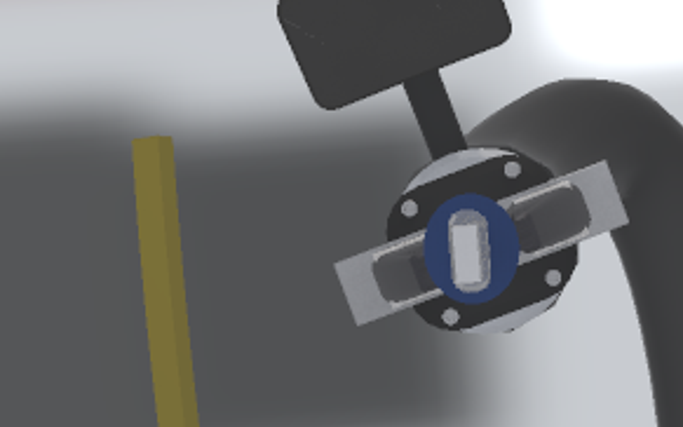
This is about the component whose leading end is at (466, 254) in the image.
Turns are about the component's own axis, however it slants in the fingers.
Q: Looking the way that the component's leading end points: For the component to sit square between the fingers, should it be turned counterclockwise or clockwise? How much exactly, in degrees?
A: clockwise, 16 deg
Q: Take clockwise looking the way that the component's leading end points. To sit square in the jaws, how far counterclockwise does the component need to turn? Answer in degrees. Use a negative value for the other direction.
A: -16
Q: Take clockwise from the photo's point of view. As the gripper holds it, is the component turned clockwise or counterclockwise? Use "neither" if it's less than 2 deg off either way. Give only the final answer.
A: clockwise
